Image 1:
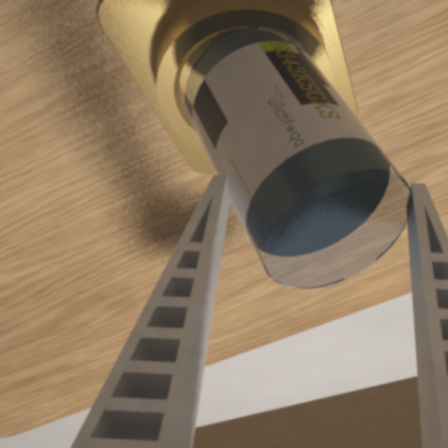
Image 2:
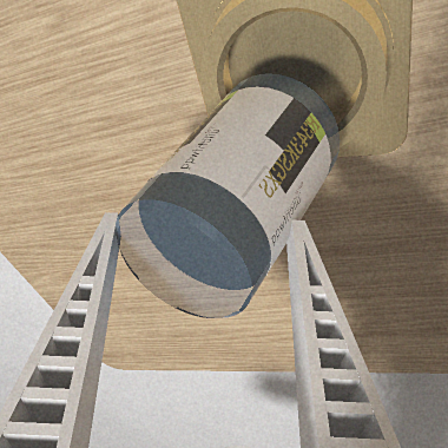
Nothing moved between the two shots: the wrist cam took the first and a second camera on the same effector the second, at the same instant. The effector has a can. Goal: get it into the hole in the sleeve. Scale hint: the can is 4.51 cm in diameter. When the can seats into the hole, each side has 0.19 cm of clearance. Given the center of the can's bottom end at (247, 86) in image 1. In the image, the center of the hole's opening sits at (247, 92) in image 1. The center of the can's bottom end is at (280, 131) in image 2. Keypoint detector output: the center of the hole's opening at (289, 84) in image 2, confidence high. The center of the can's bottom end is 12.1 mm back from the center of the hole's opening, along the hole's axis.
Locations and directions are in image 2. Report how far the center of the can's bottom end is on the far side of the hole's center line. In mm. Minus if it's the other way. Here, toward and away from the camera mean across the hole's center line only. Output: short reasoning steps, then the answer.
Image 2: leading end at (280, 131), hole at (289, 84)
Image 1: leading end at (247, 86), hole at (247, 92)
Let g be the gap along the axis, d the offset away from image 2's camera, and s the offset to the right in image 2
s ≈ 1.0 mm
In image 2 it looks 16.0 mm out along the axis: 0.52 g + 0.86 d = 16.0
In image 1 it looks -2.0 mm out along the axis: 0.59 g - 0.8 d - 0.1 s = -2.0
Solving: g = 12.1 mm, d = 11.3 mm
=> +11.3

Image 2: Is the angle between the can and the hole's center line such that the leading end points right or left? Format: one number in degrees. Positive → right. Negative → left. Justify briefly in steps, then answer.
Leading end at (280, 131)
50 mm back along its center line: (215, 218)
If it were straight, that would be at (255, 229)
The difference has a component of 42.3 px left
At about 3.27 px/mm, that's 42.3 / 3.27 = 12.9 mm
Its back end leans asin(12.9 / 50) = 15° that way, so its leading end points right
=> +15
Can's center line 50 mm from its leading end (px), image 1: (307, 182)
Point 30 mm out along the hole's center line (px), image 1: (255, 147)
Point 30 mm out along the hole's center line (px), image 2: (276, 134)
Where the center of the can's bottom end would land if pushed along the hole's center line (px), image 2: (285, 112)
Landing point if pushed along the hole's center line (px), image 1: (244, 65)
